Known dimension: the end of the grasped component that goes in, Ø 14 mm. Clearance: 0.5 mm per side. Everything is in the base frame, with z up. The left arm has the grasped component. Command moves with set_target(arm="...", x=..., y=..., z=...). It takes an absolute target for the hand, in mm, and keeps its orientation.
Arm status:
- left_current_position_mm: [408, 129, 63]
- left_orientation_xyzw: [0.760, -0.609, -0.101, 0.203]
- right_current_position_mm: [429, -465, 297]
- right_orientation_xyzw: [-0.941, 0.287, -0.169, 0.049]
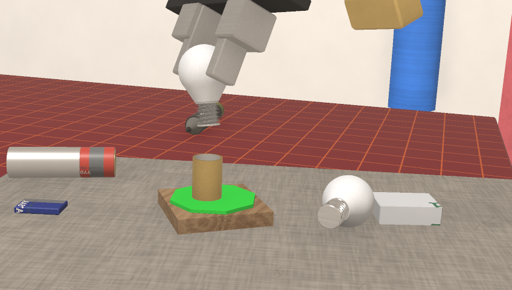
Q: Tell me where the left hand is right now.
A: [408, 129, 63]
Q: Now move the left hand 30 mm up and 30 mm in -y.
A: set_target(arm="left", x=408, y=99, z=93)
